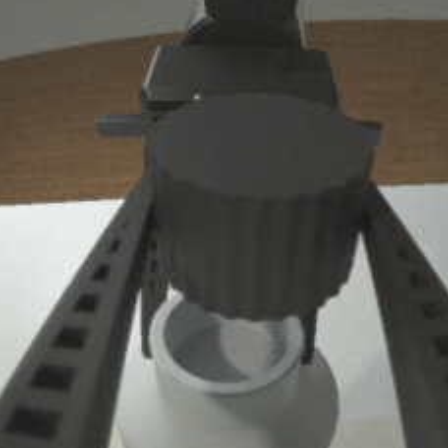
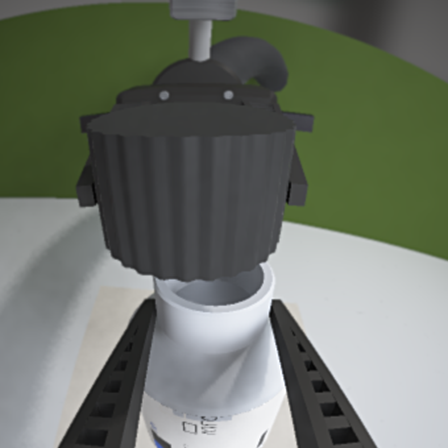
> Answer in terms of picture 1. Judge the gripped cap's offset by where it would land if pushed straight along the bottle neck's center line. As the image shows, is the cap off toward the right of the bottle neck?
Yes
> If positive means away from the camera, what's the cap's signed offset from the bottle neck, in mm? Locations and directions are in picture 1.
+8.2 mm
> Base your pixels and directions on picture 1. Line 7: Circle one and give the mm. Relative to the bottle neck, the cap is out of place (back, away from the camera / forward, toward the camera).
Back, away from the camera, 8.2 mm
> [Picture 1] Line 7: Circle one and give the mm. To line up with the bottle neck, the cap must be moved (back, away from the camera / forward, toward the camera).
Forward, toward the camera, 8.2 mm
